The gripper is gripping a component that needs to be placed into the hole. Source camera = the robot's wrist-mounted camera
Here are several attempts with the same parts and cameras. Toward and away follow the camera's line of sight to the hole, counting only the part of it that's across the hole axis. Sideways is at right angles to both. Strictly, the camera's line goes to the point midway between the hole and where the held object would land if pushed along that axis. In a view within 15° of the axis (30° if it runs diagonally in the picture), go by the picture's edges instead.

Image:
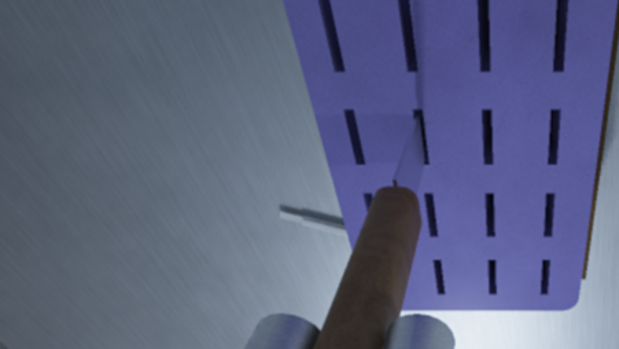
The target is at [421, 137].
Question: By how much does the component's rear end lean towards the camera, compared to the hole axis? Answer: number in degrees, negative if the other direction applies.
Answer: 0
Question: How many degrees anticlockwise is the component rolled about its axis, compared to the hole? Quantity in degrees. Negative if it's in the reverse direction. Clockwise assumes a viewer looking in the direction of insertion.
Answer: 0
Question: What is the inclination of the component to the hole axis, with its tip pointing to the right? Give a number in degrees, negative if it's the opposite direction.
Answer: 0
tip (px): [421, 138]

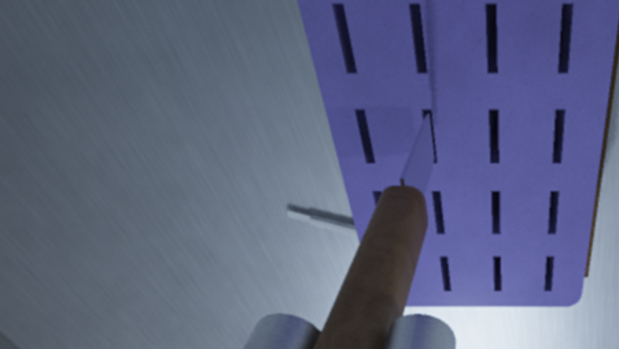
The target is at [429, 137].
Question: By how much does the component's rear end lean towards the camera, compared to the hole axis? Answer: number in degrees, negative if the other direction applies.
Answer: -1
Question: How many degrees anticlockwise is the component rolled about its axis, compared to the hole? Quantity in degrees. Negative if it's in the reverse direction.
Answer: 0
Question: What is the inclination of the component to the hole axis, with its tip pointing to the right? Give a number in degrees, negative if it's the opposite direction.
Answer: +1
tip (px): [431, 136]

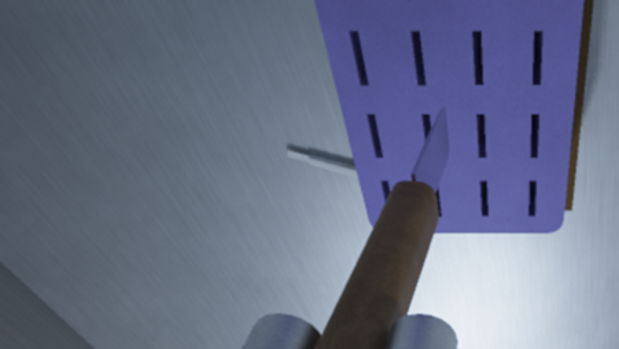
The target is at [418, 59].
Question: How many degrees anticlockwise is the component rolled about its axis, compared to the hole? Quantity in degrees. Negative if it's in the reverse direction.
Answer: 0
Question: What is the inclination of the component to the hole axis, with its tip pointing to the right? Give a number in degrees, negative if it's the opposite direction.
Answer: +4
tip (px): [446, 128]

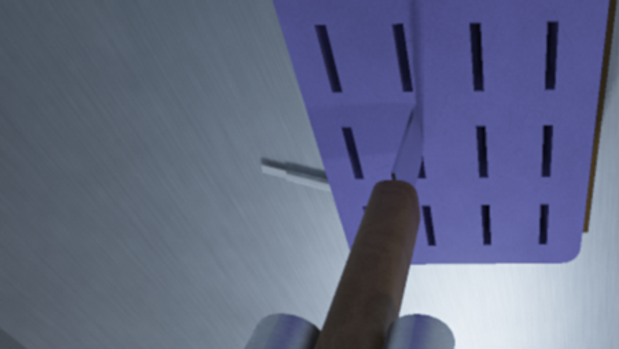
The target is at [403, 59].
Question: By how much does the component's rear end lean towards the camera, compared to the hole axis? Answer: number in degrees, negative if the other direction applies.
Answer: 0
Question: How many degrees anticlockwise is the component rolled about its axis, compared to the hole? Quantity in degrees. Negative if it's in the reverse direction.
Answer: -1
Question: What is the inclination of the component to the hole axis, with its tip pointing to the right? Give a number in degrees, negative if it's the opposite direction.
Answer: 0
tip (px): [419, 127]

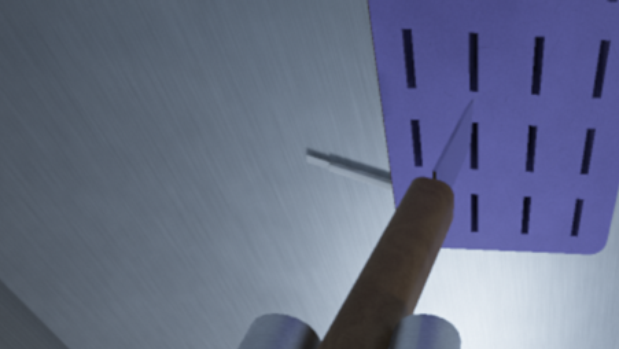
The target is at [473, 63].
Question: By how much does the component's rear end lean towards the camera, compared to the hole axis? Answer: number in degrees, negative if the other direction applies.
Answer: -5
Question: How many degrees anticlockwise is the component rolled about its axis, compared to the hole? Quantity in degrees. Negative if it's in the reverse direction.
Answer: -5
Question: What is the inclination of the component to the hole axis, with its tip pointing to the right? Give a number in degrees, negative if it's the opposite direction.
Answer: +8
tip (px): [471, 122]

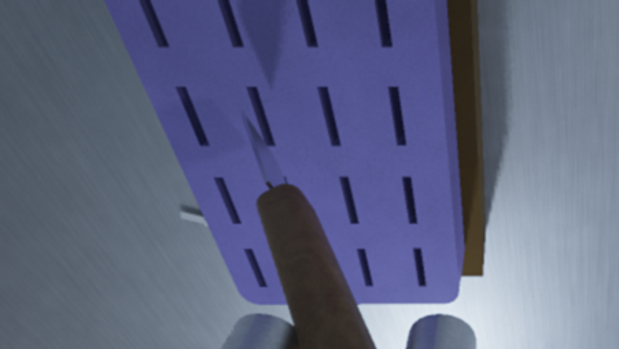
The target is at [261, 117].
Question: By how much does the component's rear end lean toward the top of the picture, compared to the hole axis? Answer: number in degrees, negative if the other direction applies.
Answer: -6
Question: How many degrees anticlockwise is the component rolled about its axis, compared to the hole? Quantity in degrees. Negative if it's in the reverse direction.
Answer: +16
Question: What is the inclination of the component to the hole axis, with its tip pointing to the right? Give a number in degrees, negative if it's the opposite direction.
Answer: -27
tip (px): [257, 132]

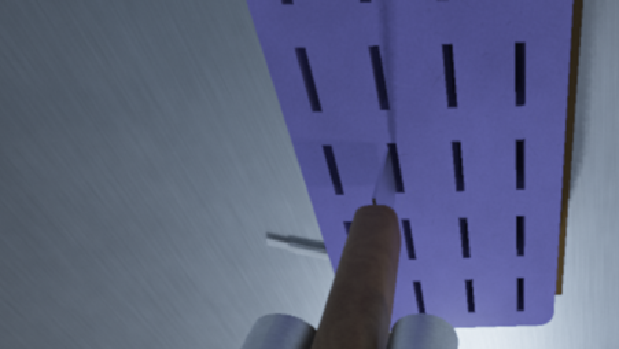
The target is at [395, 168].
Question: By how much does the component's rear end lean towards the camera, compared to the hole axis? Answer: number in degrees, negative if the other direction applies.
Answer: +6
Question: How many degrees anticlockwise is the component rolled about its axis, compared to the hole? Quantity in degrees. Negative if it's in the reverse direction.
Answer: -1
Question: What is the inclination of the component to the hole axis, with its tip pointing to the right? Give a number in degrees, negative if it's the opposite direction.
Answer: -2
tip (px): [391, 169]
